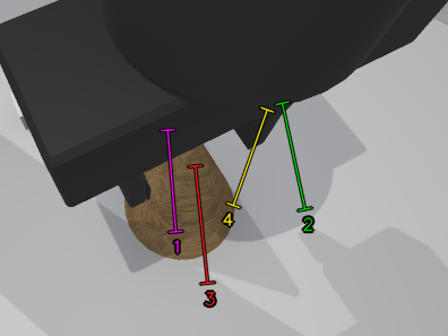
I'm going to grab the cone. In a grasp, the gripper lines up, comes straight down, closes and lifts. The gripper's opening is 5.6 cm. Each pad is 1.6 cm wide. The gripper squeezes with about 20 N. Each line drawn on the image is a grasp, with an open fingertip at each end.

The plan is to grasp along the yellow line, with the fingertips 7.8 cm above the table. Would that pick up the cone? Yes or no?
No
